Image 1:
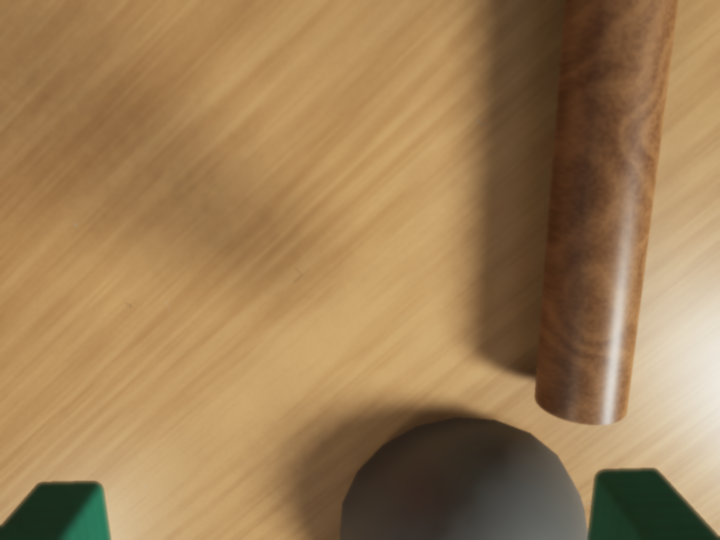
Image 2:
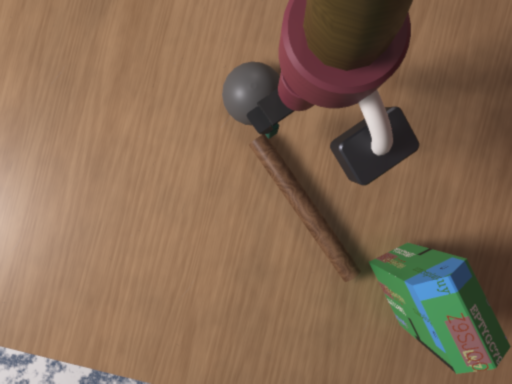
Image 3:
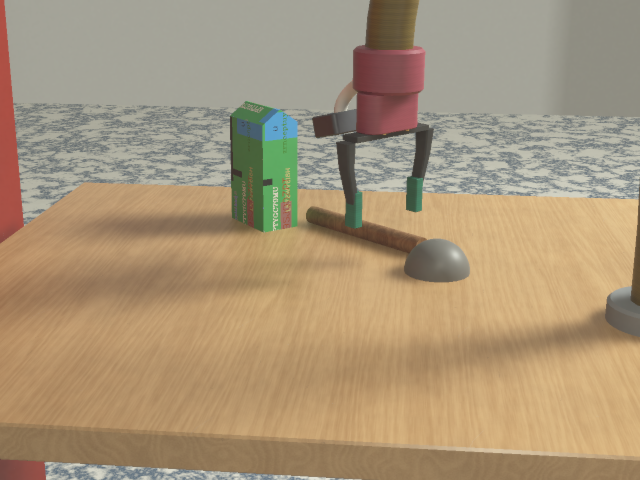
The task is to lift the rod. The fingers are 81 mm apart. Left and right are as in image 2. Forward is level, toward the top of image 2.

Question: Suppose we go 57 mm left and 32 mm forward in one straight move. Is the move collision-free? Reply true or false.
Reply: true
